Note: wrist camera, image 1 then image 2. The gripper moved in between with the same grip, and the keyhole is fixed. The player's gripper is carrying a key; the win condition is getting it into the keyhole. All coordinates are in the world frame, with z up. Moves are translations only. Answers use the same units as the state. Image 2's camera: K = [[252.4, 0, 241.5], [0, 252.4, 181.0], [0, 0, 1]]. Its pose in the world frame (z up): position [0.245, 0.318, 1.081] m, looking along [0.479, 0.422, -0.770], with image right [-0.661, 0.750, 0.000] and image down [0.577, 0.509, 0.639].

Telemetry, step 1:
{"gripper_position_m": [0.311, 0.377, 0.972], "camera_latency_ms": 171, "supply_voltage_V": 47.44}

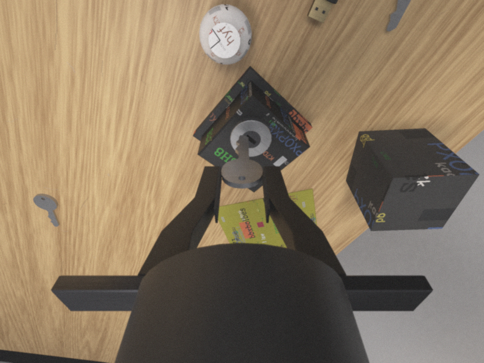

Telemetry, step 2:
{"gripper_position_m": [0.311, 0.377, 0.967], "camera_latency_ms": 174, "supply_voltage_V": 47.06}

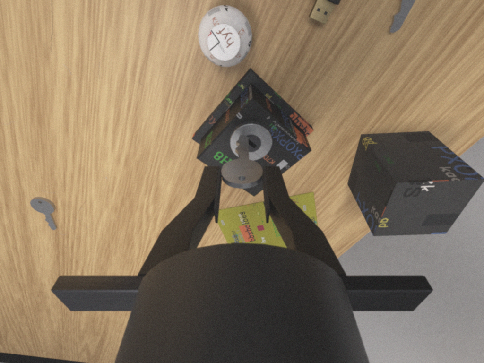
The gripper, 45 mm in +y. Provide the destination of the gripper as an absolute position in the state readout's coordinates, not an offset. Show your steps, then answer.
Now at [0.311, 0.377, 0.967]
Move by [0.000, 0.045, 0.000]
x: 0.311 + 0.000 = 0.311
y: 0.377 + 0.045 = 0.422
z: 0.967 + 0.000 = 0.967
=> [0.311, 0.422, 0.967]

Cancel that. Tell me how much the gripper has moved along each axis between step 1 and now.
[0.000, 0.000, -0.005]

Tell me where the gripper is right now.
[0.311, 0.377, 0.967]

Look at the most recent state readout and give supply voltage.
47.06 V

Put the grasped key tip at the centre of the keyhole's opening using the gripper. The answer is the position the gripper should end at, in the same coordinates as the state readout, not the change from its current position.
[0.311, 0.386, 0.966]
